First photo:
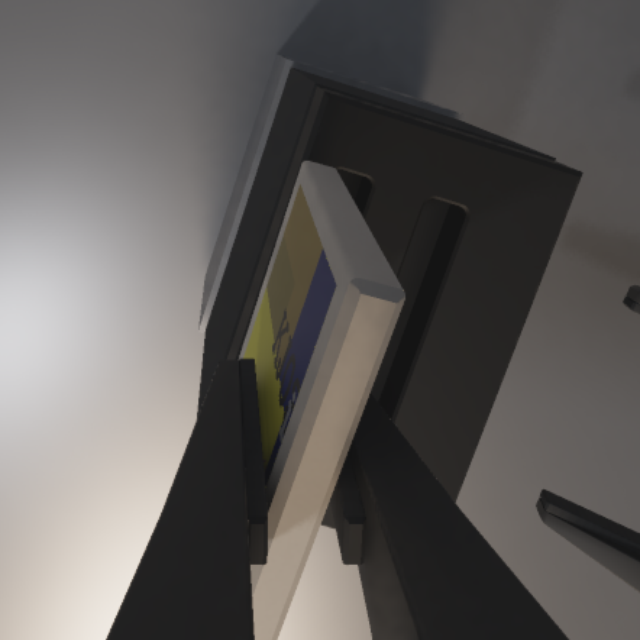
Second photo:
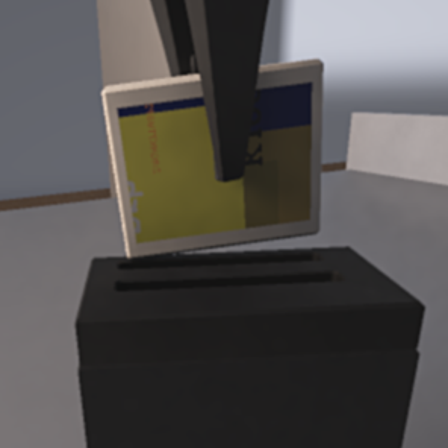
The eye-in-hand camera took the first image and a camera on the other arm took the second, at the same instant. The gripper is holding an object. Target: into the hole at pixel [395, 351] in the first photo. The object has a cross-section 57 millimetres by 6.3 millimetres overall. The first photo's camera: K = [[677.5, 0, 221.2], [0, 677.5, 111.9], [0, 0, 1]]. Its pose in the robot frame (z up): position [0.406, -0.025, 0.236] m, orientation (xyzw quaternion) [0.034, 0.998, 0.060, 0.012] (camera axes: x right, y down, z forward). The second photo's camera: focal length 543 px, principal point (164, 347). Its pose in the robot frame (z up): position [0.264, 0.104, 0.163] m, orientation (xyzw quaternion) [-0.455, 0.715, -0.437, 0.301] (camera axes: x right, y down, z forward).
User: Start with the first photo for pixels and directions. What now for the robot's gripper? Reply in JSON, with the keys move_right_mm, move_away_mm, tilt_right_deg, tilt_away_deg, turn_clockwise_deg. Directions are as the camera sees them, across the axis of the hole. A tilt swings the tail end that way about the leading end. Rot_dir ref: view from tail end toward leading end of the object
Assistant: {"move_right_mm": 18.9, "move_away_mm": 15.9, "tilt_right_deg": 1, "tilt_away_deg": -6, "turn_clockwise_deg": 1}
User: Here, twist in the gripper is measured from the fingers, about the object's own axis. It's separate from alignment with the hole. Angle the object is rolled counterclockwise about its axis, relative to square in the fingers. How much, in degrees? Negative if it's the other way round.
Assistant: -16
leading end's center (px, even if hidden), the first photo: (271, 309)
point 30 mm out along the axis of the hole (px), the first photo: (445, 452)
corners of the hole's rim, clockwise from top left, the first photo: (428, 196), (469, 209), (363, 497), (324, 485)
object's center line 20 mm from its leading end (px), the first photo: (281, 375)
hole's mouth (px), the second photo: (229, 280)
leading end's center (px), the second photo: (222, 245)
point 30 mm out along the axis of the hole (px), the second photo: (231, 158)
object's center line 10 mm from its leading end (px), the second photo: (220, 211)
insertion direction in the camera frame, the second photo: [0.03, 0.90, 0.44]
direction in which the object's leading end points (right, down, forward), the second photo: [0.12, 0.87, 0.48]
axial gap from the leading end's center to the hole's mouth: 2.6 mm
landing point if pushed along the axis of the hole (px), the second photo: (222, 253)
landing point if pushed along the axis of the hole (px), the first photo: (270, 303)
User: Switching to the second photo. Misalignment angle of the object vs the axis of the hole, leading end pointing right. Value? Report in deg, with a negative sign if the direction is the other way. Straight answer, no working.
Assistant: +4
